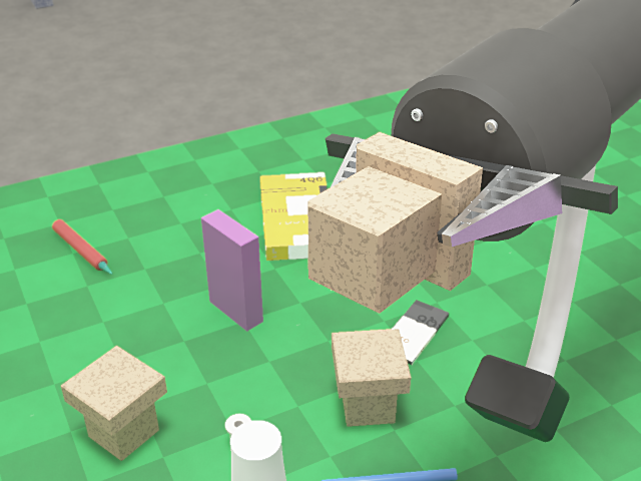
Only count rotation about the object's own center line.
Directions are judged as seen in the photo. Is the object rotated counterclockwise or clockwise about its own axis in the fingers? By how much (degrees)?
Clockwise, 9°
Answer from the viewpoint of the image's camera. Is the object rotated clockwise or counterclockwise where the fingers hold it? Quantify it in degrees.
Clockwise, 9°
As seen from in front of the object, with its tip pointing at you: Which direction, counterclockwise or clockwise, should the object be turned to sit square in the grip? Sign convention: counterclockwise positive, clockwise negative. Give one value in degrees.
9
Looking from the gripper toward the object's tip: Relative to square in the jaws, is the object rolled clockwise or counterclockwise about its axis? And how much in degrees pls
Counterclockwise, 9°
